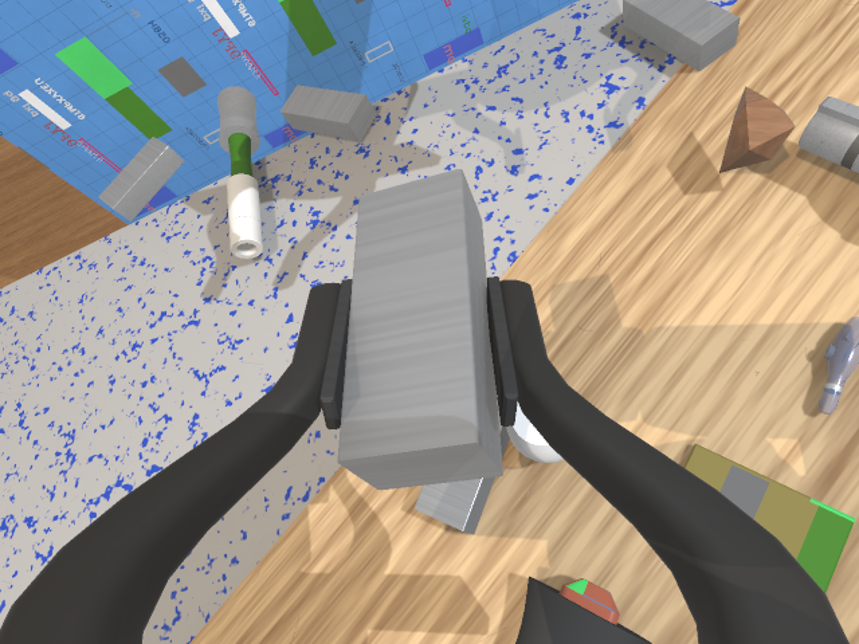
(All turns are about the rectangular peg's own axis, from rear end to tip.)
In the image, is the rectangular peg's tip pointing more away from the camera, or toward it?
Away
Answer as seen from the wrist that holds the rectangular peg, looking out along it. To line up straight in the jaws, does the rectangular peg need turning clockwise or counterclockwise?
Clockwise
